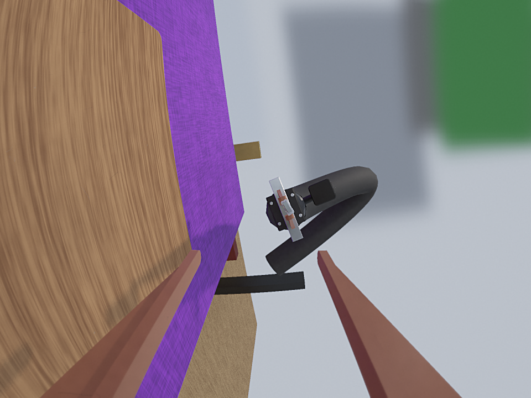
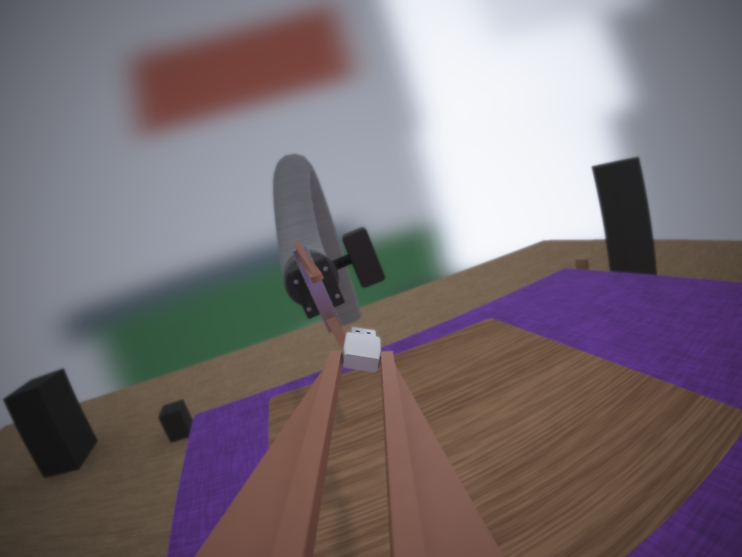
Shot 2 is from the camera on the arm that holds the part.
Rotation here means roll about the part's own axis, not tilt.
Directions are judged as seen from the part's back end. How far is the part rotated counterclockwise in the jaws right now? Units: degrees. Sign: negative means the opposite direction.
-10
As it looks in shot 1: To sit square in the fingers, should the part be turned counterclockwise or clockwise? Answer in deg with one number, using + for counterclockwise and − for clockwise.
-10
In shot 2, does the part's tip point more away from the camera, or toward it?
Away
